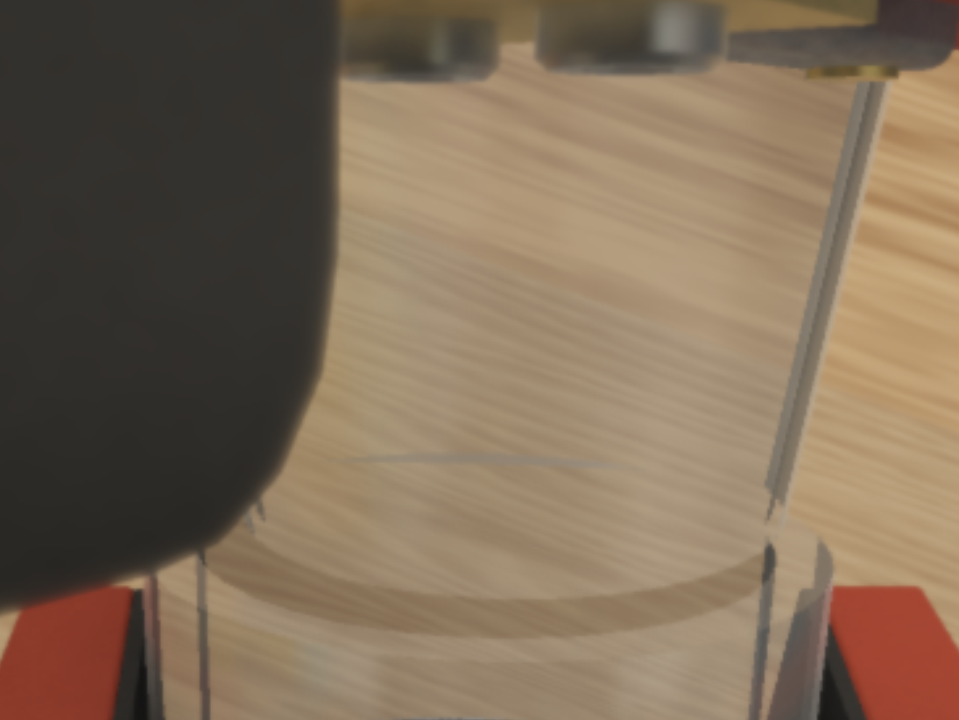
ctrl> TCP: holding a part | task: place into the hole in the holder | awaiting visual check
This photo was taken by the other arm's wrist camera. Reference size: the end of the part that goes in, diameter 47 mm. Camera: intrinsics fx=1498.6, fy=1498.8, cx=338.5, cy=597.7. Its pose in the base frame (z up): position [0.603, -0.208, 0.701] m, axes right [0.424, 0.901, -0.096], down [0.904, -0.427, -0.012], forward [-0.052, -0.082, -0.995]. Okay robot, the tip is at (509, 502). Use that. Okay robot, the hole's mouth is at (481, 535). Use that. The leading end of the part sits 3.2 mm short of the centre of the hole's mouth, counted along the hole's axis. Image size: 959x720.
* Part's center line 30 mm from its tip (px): (515, 149)
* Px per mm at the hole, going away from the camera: 3.3
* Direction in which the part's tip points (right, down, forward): [0.03, 0.93, 0.37]
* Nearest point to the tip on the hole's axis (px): (482, 501)
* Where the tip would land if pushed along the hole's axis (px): (507, 536)
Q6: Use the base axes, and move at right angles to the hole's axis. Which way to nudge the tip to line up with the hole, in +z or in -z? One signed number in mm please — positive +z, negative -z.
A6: 0
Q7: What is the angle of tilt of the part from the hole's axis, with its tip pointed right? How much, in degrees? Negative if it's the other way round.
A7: +1.2
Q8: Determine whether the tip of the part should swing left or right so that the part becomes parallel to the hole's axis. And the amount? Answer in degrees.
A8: Left, 1.2 deg
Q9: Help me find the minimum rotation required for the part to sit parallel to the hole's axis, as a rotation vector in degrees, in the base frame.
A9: [-1, -2, -1]
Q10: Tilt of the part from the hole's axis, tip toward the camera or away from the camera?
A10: Away
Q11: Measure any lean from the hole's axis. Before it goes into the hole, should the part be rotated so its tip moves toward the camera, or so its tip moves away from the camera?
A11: It should be rotated so its tip moves toward the camera.
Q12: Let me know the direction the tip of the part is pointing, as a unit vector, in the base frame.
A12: [0.83, -0.40, -0.38]
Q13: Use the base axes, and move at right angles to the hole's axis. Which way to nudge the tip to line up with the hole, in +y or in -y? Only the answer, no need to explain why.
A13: -y
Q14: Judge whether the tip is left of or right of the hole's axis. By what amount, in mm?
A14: Right, 2 mm
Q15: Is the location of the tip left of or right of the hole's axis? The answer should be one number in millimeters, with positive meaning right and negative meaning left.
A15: +2
